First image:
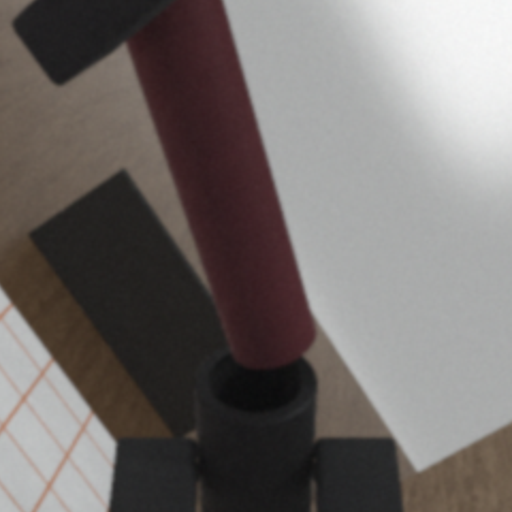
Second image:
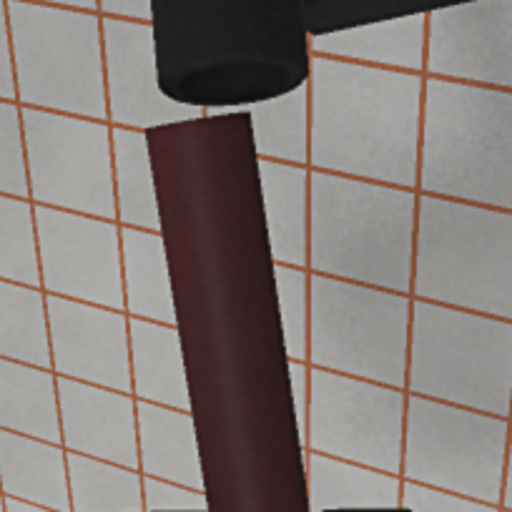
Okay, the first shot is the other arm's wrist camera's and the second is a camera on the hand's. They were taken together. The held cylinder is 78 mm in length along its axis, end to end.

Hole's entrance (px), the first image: [256, 379]
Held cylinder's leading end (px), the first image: [273, 340]
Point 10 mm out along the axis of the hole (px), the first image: [256, 314]
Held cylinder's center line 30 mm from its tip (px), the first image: [203, 114]
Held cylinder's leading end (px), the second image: [197, 120]
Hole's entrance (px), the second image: [233, 83]
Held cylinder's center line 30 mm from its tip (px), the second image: [245, 423]
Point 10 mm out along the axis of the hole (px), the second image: [243, 185]
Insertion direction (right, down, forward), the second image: [-0.09, -1.00, 0.02]
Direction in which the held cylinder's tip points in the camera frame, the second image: [-0.16, -0.96, -0.24]
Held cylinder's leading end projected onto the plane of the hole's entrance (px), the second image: [194, 86]
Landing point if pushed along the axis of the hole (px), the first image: [273, 361]
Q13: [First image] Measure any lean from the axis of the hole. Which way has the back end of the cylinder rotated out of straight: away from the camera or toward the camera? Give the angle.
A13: Away from the camera, 4°
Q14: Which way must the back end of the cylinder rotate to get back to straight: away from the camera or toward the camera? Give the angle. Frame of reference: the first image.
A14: Toward the camera, 4°
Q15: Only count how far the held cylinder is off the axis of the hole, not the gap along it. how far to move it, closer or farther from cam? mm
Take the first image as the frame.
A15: closer, 3 mm
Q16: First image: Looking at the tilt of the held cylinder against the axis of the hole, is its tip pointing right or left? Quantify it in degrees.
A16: Right, 15 degrees
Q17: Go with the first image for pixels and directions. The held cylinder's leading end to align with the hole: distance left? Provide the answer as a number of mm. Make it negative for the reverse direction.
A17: +2
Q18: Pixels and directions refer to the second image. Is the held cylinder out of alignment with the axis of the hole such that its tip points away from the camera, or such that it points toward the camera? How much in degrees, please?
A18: Toward, 15 degrees
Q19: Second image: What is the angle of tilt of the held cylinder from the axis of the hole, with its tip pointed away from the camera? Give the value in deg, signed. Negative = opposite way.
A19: -15
